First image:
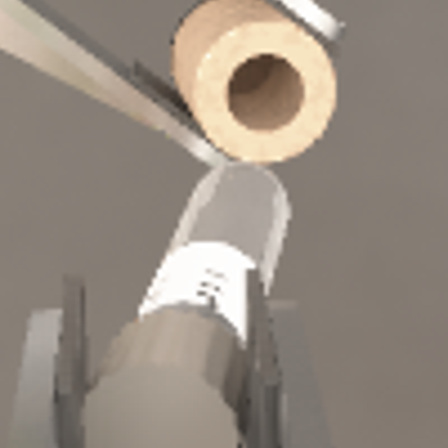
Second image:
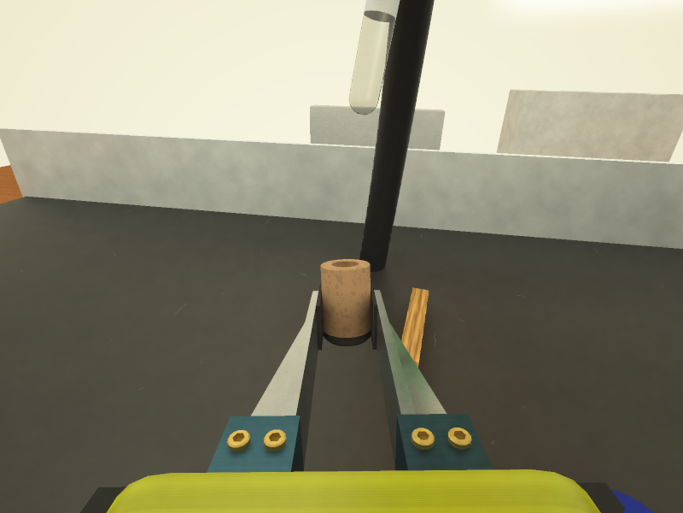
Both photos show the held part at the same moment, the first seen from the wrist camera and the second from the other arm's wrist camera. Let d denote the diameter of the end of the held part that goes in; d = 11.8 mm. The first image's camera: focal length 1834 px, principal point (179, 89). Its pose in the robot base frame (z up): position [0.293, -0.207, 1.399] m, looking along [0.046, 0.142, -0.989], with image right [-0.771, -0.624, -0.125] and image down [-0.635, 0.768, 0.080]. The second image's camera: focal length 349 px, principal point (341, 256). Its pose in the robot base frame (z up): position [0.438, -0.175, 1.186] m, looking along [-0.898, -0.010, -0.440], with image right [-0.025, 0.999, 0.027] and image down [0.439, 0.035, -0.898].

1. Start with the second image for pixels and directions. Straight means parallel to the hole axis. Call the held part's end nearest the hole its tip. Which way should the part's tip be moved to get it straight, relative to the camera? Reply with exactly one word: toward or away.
toward
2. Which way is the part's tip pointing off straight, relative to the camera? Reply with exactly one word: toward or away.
away
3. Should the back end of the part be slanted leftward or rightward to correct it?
It should be slanted leftward.
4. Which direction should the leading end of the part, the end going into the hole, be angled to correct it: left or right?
right
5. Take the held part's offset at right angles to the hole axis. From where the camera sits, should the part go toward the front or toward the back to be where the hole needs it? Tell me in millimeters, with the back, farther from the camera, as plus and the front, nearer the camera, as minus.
+9.8 mm
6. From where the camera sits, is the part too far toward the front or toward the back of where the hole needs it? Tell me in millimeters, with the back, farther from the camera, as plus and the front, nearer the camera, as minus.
-9.8 mm
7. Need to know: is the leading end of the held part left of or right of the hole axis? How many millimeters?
Right, 8.1 mm
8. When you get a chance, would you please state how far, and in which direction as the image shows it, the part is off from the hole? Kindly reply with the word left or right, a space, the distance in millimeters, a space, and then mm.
right 8.1 mm
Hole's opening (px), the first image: (265, 93)
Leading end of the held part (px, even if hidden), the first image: (245, 194)
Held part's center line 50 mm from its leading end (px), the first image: (186, 358)
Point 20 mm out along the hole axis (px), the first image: (287, 119)
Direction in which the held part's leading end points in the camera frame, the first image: [0.15, -0.26, 0.95]
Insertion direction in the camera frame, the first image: [-0.12, -0.19, 0.97]
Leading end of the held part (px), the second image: (360, 114)
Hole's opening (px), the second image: (345, 263)
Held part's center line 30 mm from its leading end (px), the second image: (377, 27)
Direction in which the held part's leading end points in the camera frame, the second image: [-0.19, 0.92, 0.35]
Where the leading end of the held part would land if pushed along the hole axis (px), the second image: (363, 268)
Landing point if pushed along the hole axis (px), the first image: (184, 95)
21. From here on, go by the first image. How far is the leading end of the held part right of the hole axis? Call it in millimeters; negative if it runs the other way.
-12.8
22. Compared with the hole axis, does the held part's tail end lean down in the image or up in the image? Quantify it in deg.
Down, 4 deg
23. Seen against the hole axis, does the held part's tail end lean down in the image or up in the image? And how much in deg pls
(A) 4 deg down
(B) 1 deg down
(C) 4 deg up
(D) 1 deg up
A
